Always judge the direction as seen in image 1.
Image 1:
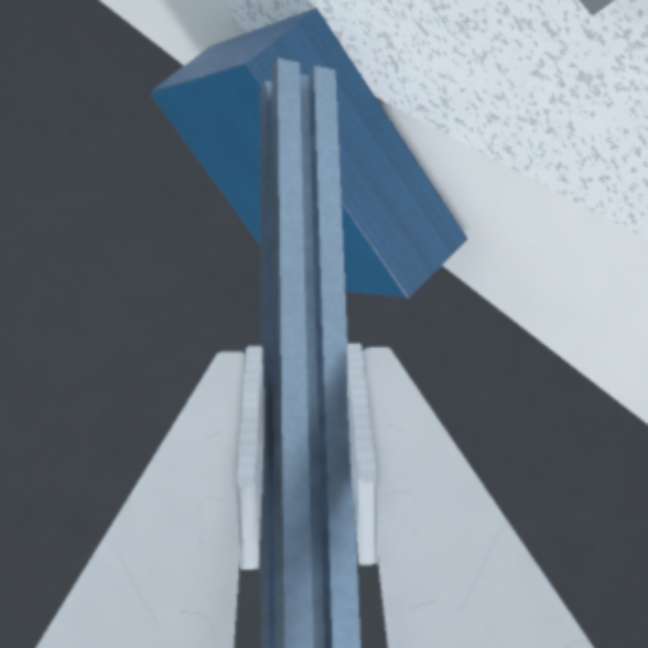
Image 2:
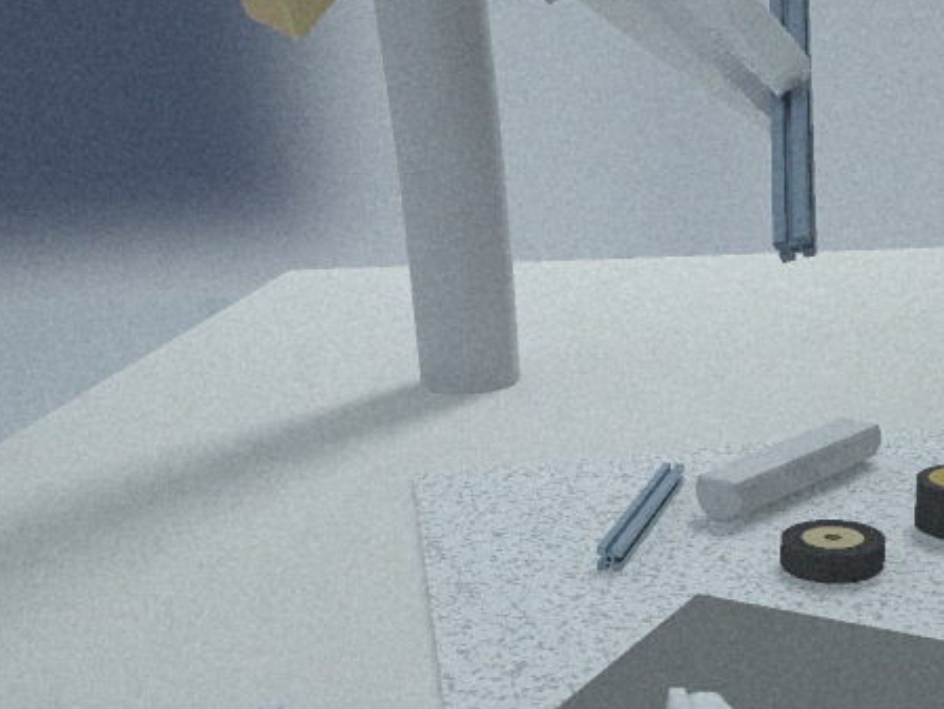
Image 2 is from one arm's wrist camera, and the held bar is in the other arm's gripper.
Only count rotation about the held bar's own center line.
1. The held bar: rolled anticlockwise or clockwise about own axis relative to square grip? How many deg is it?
clockwise, 19 deg
